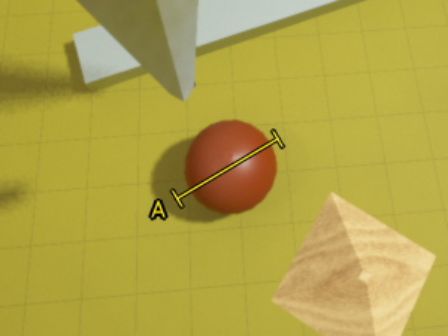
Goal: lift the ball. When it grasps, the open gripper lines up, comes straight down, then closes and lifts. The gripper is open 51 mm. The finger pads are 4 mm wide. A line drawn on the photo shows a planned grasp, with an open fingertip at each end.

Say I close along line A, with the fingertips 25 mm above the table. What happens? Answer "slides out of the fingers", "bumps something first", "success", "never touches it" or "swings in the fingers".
success
